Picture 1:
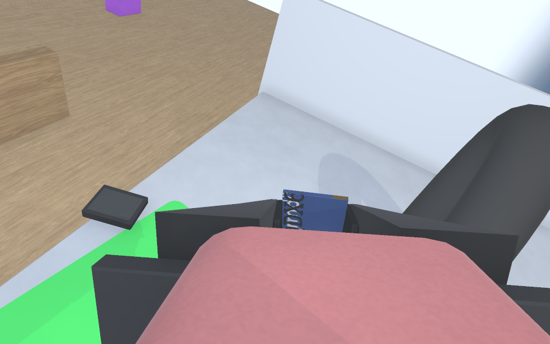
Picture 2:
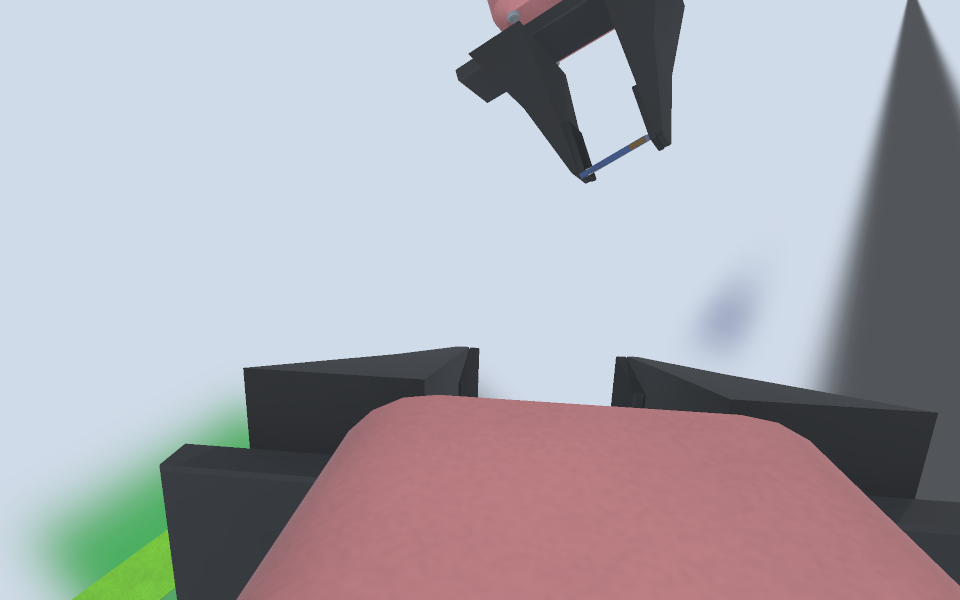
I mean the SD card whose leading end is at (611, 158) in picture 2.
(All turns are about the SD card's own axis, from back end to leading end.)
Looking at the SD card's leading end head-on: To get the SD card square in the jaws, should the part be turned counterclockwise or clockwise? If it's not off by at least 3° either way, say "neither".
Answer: clockwise
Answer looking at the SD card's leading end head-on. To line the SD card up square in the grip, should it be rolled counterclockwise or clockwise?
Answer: clockwise
